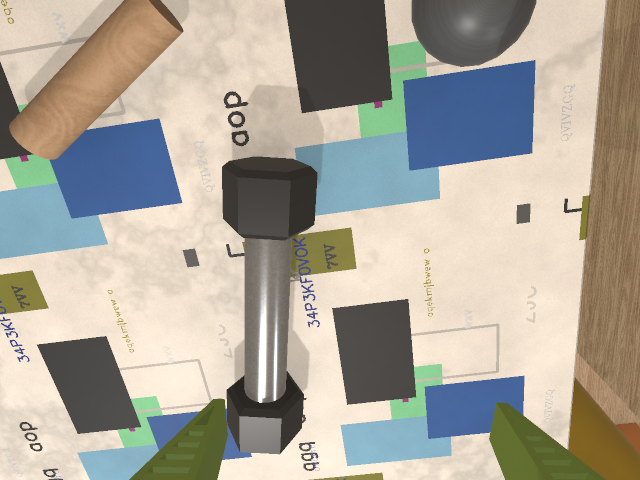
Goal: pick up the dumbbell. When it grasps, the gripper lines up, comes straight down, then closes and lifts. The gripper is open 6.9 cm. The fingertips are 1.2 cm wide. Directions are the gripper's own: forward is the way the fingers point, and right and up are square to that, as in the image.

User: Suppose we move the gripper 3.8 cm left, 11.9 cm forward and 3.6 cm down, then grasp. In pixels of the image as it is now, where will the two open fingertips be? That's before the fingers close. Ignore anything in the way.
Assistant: (210, 305) and (333, 307)

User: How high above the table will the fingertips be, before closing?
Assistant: 1.3 cm

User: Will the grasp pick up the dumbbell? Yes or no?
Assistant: Yes

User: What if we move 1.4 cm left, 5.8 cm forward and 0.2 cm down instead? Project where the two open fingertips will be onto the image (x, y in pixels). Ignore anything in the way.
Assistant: (224, 307) and (400, 310)

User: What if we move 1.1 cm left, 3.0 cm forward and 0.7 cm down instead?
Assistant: (214, 365) and (421, 367)

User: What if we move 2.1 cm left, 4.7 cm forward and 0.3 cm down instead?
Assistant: (197, 326) and (384, 329)

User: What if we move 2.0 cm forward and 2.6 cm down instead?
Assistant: (245, 433) and (457, 436)

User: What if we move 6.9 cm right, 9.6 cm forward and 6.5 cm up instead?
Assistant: (429, 125) and (595, 127)

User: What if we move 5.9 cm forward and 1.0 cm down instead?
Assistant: (260, 324) and (432, 327)

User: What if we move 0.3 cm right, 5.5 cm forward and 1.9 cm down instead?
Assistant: (266, 349) and (439, 352)
